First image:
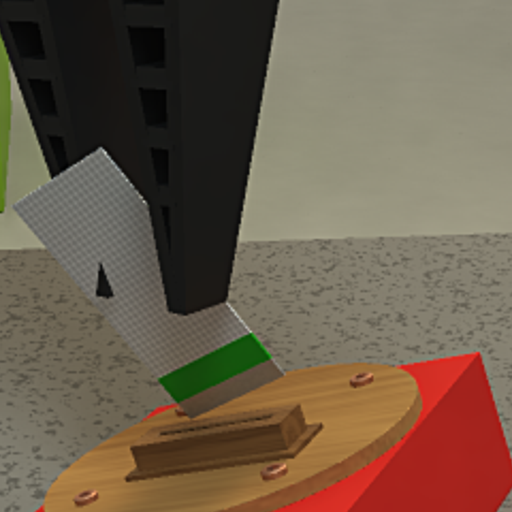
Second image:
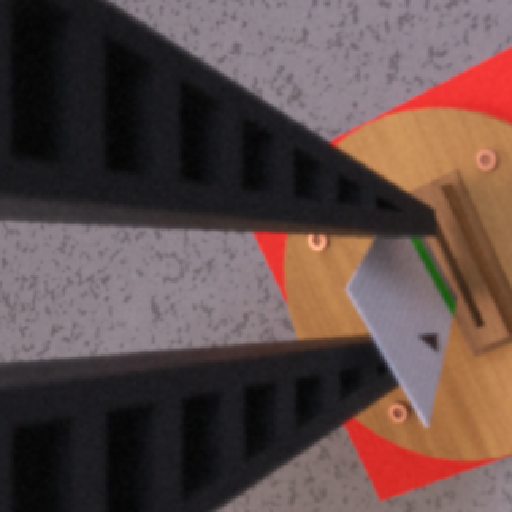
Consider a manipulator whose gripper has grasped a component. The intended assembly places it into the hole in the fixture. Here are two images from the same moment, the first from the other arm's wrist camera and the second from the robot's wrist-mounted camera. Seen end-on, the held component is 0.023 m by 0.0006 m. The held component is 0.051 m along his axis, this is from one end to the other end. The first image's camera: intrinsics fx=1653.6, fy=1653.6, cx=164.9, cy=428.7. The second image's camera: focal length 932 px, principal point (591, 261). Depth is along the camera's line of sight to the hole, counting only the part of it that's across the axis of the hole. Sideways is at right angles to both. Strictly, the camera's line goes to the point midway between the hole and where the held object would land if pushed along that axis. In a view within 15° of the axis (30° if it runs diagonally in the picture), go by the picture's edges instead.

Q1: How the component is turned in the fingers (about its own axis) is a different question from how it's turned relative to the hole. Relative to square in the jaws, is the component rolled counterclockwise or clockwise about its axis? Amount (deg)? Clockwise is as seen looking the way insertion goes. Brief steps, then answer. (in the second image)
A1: Across its tip, its midline runs from (400, 194) to (455, 296)
Square in the fingers, that would run from (425, 189) to (431, 301)
So it's rolled about 24° counterclockwise
Answer: 24 degrees counterclockwise

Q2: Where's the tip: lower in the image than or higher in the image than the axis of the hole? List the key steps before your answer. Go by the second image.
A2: Tip at (428, 246), hole at (455, 270)
Gap along the axis ≈ 4.2 mm
Pushed straight in, it lands at (438, 242)
Its miss has a component of 32.1 px up in the image
Scale that way ≈ 5.2 px/mm
Offset = 32.1 / 5.2 = 6.2 mm
Answer: higher

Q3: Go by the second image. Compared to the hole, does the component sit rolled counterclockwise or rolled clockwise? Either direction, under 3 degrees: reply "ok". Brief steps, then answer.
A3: Across its tip, its midline runs from (400, 194) to (455, 296)
Matched to the hole, that would run from (399, 195) to (456, 295)
So it's rolled about 2° clockwise
Answer: ok

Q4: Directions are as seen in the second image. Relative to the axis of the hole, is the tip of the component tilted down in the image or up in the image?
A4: up

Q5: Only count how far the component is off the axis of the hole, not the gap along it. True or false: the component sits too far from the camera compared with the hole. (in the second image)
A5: True

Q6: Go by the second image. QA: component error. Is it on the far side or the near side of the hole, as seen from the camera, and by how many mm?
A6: Far side, 0.9 mm

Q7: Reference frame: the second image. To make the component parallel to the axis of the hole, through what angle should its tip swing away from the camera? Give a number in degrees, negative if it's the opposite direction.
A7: -14

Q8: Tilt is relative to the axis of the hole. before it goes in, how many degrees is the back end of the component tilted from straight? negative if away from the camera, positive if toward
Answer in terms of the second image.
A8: +14°
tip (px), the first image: (237, 397)
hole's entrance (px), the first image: (213, 425)
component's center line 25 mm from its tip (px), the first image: (150, 292)
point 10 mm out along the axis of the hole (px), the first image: (195, 374)
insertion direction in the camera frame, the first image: [0.32, 0.91, 0.27]
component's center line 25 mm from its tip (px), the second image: (411, 293)
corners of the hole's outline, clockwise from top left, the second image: (425, 215), (432, 211), (484, 325), (477, 328)
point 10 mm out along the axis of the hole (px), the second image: (433, 281)
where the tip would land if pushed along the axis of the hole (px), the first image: (244, 418)

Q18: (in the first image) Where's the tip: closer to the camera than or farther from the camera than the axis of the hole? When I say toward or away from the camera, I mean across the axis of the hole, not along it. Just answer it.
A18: closer

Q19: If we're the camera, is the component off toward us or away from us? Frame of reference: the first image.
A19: toward us
